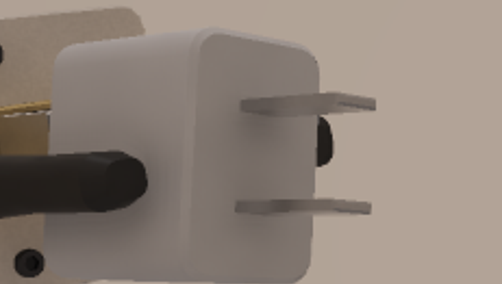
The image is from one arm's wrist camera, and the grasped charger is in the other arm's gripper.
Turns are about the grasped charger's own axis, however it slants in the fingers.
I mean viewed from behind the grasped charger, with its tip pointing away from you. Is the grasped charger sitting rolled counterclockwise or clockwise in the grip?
counterclockwise
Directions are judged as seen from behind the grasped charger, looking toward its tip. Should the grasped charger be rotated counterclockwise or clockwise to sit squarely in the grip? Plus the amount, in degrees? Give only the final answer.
15.2° clockwise
